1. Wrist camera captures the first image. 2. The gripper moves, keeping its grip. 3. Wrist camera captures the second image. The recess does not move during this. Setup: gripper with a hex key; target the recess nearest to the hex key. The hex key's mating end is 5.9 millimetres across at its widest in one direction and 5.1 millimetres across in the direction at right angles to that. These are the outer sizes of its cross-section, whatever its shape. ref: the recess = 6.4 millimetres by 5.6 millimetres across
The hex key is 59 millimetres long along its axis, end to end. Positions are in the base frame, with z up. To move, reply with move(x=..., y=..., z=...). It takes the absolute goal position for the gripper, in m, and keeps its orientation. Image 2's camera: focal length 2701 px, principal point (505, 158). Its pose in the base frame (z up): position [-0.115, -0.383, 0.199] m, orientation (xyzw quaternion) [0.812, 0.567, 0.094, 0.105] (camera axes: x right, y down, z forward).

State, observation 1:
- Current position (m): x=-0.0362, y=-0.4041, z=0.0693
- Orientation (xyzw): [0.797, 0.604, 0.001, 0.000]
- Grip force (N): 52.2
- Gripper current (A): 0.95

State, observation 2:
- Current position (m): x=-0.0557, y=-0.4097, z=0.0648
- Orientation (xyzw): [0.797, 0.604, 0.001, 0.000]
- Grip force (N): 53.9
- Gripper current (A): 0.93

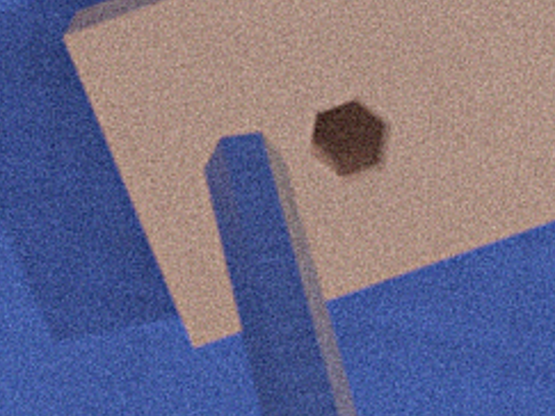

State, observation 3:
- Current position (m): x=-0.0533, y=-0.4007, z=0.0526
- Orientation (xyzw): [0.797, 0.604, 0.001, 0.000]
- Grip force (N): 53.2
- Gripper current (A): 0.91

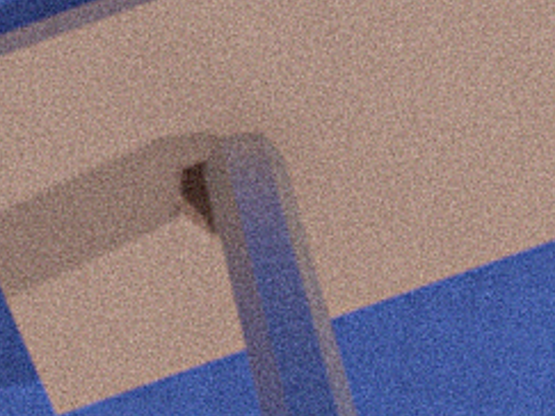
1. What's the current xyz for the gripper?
x=-0.0533, y=-0.4007, z=0.0526
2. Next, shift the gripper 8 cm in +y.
move(x=-0.0533, y=-0.3207, z=0.0526)
